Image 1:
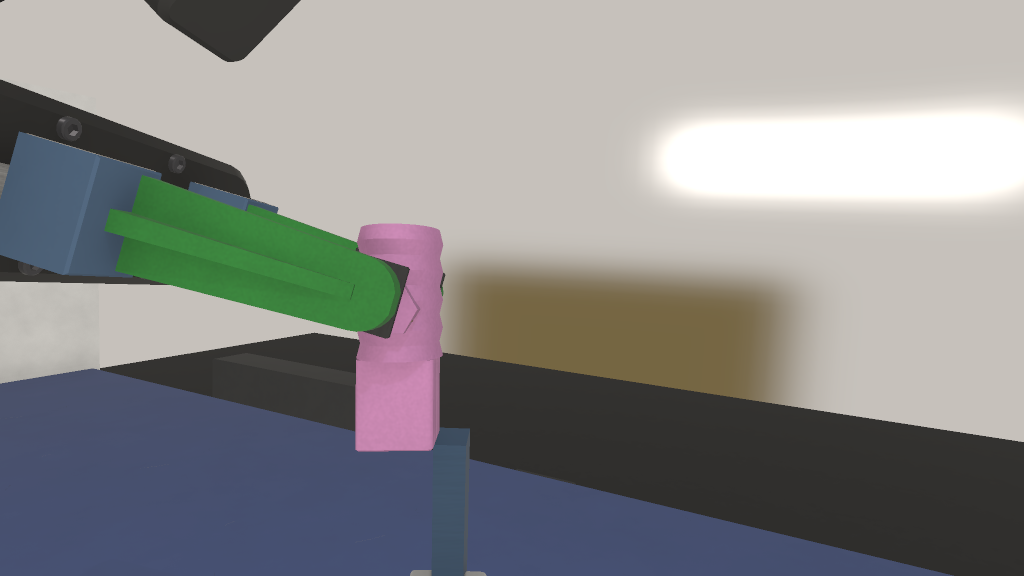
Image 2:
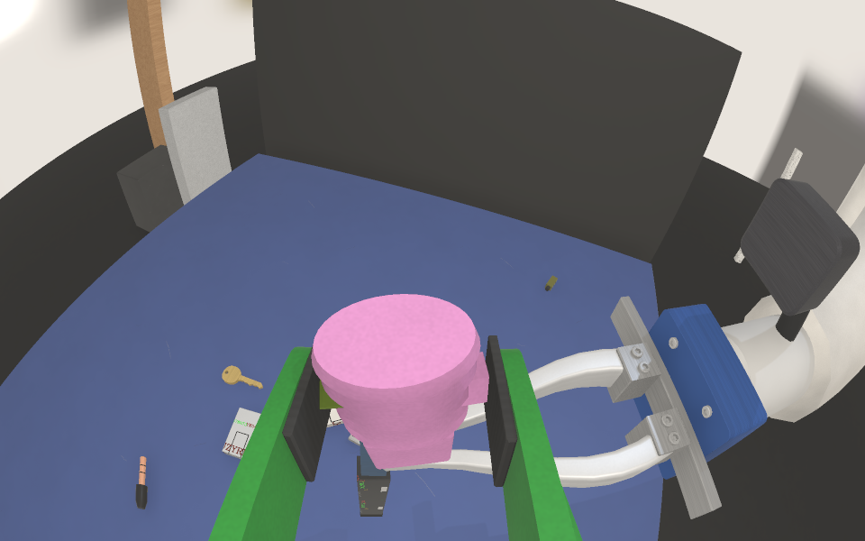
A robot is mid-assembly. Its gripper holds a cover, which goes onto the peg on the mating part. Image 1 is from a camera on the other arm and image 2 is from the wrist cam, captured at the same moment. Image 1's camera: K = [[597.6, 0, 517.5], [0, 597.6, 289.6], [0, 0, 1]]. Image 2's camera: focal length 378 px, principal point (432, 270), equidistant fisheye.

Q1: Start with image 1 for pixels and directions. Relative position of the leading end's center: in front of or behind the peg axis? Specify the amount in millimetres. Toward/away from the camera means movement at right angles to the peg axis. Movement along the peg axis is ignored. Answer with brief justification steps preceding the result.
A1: Image 1: leading end at (400, 440), peg at (452, 436)
Image 2: leading end at (409, 436), peg at (377, 402)
Let g be the gap along the axis, d the offset away from image 1's camera, and s the offset to the right in image 1
s ≈ -12.1 mm
In image 1 it looks -0.8 mm out along the axis: 0.92 g + 0.38 d + 0.02 s = -0.8
In image 2 it looks 8.9 mm across the axis (right is positive): -0.97 d - 0.24 s = 8.9
Solving: g = 1.9 mm, d = -6.2 mm
=> in front, 6.2 mm
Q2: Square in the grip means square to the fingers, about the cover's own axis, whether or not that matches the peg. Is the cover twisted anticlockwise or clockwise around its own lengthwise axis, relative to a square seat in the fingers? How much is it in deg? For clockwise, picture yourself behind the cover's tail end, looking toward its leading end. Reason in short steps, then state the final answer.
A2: Across its leading end, its midline runs from (363, 440) to (436, 440)
Square in the fingers, that would run from (365, 439) to (435, 441)
So it's rolled about 8° anticlockwise
=> anticlockwise, 8 degrees
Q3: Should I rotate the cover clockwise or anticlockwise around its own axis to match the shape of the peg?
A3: clockwise
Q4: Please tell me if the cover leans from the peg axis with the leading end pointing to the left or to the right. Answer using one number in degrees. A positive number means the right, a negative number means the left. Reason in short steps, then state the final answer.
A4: Leading end at (400, 440)
30 mm back along its center line: (400, 309)
If it were straight, that would be at (400, 311)
The difference has a component of 0.8 px to the left
At about 4.52 px/mm, that's 0.8 / 4.52 = 0.2 mm
Its tail end leans asin(0.2 / 30) = 0° that way
=> 0
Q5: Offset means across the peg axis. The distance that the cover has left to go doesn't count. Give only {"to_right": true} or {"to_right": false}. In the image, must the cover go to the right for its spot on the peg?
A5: {"to_right": true}
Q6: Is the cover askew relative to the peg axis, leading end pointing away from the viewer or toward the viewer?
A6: toward
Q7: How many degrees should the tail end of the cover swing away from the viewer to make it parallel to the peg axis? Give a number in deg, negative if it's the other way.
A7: -9
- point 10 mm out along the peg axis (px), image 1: (453, 396)
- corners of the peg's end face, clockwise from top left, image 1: (439, 427), (470, 428), (466, 445), (433, 444)
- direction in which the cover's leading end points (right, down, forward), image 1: [0.00, 1.00, -0.01]
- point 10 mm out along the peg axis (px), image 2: (379, 386)
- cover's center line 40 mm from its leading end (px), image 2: (397, 363)
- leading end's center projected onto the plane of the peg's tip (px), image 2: (408, 439)
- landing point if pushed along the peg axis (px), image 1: (400, 448)
